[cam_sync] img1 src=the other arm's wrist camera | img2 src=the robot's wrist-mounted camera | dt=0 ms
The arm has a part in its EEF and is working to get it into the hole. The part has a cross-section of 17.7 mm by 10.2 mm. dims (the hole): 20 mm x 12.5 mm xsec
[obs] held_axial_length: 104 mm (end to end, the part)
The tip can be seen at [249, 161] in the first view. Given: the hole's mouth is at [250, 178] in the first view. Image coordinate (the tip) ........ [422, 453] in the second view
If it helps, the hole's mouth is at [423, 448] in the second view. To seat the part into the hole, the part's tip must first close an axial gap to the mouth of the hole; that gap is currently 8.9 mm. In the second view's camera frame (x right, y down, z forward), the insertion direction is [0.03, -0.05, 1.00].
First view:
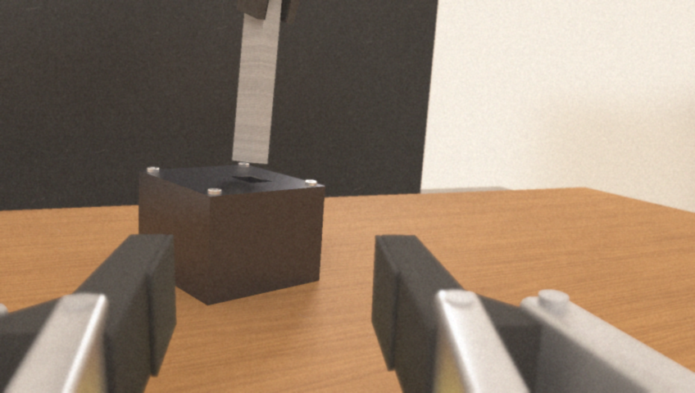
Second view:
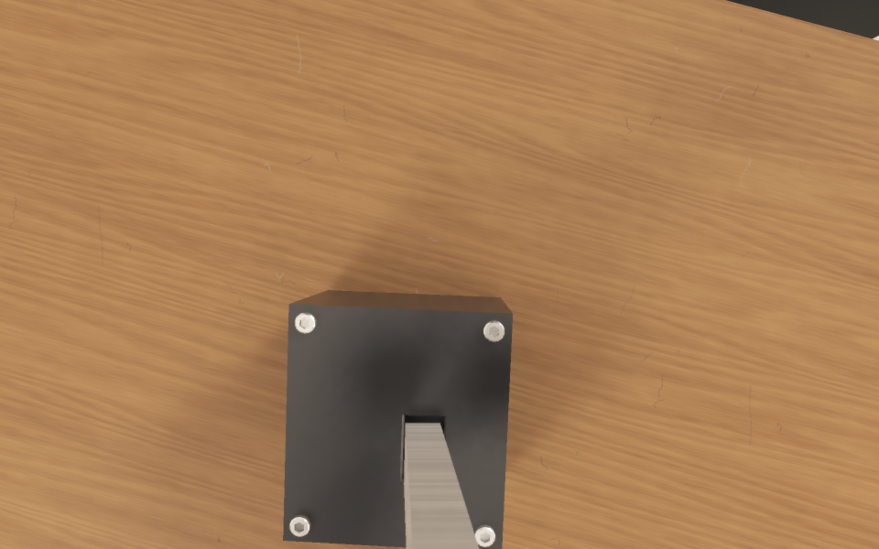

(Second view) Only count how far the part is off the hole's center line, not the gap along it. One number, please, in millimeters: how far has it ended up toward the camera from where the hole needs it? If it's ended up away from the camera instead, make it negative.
+2 mm
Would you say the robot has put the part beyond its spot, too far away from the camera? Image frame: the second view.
No
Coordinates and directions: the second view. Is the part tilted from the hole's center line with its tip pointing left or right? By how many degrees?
5° left
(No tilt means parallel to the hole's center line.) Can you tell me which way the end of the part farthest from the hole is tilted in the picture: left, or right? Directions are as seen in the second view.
Right
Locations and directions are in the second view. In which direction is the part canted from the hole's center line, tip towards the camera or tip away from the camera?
away
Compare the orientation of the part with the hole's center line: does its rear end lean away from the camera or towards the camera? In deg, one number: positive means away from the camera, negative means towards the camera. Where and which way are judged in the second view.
-5
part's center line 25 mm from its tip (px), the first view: [253, 114]
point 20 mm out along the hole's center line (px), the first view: [252, 141]
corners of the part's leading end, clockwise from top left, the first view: [232, 160], [247, 161], [267, 163], [251, 162]
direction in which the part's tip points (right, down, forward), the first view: [-0.10, 0.99, 0.07]
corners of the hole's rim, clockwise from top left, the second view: [404, 416], [444, 417], [442, 481], [401, 479]
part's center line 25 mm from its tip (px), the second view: [426, 483]
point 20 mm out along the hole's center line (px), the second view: [418, 475]
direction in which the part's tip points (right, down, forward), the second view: [-0.07, 0.02, 1.00]
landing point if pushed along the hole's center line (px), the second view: [423, 443]
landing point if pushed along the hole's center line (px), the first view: [249, 178]
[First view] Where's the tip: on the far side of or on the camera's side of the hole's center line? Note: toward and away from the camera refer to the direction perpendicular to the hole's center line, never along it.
far side
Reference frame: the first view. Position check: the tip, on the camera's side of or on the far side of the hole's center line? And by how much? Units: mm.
2 mm to the far side
